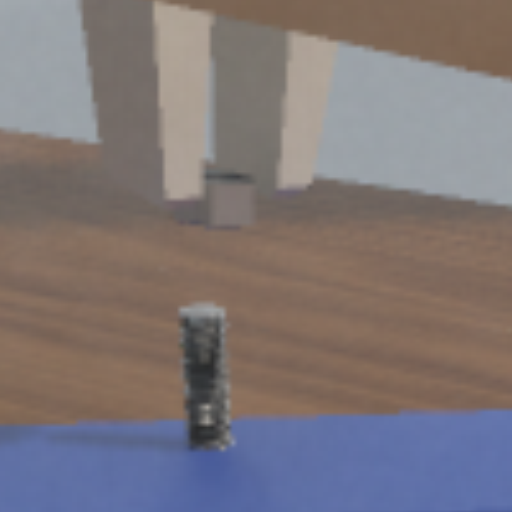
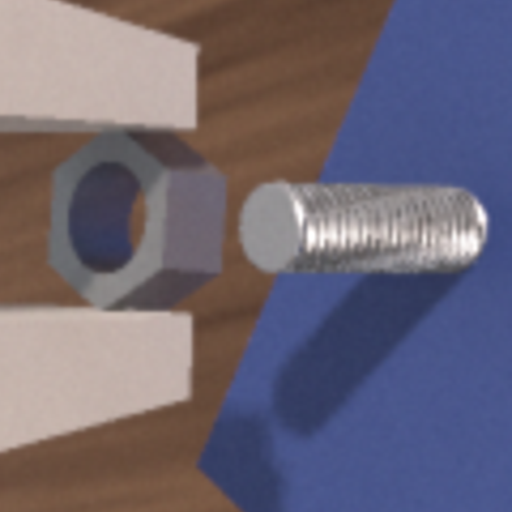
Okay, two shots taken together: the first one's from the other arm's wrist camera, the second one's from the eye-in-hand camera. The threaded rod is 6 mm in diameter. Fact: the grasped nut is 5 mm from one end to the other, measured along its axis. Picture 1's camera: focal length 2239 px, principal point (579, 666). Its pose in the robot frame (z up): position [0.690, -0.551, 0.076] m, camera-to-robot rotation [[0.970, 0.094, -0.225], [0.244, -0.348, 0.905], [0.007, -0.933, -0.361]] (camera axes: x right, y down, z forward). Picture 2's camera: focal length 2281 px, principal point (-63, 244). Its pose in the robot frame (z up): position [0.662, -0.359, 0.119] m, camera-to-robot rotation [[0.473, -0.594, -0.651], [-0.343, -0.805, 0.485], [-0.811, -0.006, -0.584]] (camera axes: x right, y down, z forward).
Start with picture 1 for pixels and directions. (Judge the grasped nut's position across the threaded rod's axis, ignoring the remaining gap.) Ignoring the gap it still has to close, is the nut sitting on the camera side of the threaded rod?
Yes

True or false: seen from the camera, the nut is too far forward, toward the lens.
True

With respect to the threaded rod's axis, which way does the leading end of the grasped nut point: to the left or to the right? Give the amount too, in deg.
5° left

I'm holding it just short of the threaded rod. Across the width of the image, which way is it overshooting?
To the right.

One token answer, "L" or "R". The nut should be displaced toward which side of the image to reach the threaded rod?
L
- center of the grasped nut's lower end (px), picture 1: (212, 219)
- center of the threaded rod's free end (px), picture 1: (202, 309)
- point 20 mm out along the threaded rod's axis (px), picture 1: (193, 146)
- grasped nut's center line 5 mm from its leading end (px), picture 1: (213, 177)
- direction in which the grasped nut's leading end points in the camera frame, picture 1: [-0.09, 0.93, 0.37]
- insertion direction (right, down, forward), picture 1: [-0.01, 0.93, 0.36]
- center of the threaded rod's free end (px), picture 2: (269, 227)
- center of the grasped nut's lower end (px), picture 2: (168, 224)
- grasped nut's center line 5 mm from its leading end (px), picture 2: (107, 217)
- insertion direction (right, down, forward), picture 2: [0.81, 0.01, 0.58]
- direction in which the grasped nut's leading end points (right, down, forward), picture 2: [0.77, 0.07, 0.63]
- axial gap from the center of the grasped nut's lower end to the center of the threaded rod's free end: 12 mm
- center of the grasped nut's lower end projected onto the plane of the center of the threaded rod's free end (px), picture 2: (309, 226)
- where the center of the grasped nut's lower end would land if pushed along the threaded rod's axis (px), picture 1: (217, 314)

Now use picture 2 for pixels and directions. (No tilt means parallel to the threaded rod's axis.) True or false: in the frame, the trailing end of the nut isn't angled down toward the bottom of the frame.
True

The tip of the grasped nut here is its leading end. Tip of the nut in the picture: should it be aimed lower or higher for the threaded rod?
higher

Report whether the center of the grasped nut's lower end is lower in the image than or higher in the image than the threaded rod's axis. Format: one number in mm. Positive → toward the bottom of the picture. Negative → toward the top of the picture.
0
